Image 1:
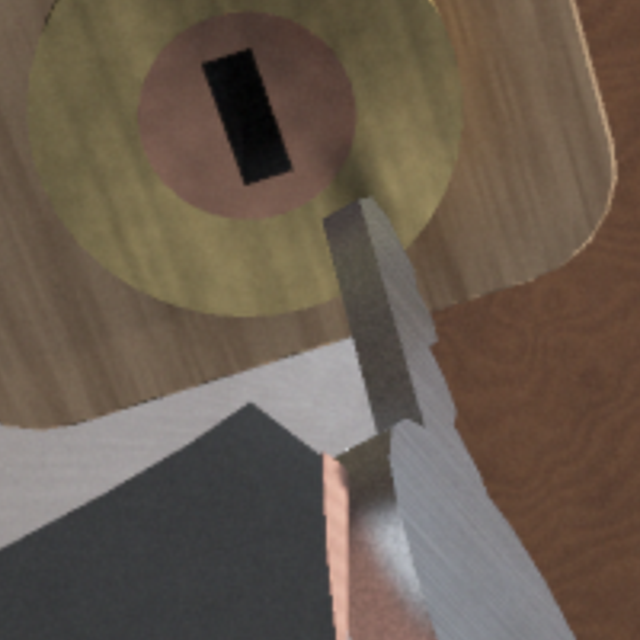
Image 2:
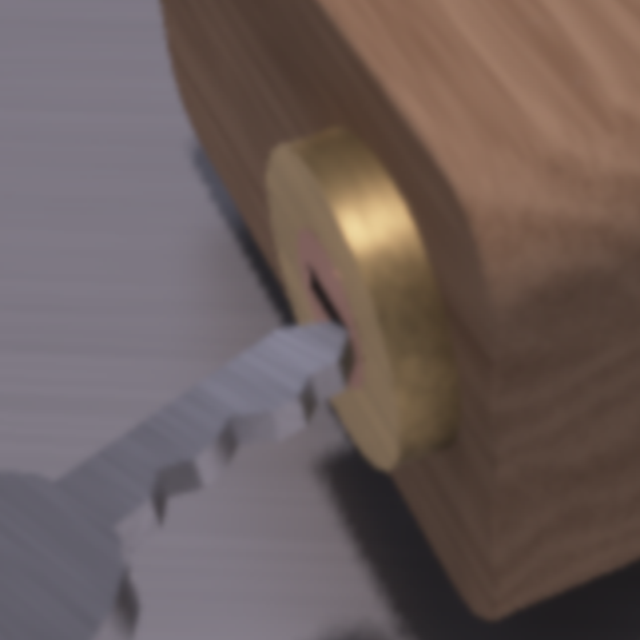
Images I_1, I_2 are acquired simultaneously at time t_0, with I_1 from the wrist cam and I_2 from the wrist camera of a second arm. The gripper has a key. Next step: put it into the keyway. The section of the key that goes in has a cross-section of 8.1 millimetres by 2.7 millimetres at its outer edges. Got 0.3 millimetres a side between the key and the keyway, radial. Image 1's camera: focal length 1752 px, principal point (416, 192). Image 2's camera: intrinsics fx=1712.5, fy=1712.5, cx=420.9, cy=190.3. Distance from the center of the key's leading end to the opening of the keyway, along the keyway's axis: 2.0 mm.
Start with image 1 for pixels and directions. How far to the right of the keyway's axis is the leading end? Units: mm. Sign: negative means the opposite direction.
7
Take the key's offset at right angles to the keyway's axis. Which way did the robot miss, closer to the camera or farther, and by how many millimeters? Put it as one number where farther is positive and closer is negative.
+7 mm
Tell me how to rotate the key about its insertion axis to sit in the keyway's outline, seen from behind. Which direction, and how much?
Clockwise, 14.3 degrees
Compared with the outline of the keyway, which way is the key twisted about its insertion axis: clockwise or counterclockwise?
It's twisted counterclockwise.
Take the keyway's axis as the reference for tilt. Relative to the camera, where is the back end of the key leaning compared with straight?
Away from the camera
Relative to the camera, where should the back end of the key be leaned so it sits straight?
Toward the camera
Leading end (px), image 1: (362, 218)
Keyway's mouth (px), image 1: (247, 117)
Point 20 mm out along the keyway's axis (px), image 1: (251, 228)
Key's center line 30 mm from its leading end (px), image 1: (465, 577)
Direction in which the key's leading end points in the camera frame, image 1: [-0.20, -0.61, 0.76]
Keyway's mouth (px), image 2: (330, 308)
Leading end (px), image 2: (343, 340)
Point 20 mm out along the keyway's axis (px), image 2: (96, 390)
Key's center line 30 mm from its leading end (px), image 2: (16, 570)
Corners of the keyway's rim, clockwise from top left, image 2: (308, 260), (349, 328), (352, 357), (311, 289)
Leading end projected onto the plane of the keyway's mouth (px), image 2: (366, 332)
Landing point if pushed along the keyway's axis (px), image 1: (360, 208)
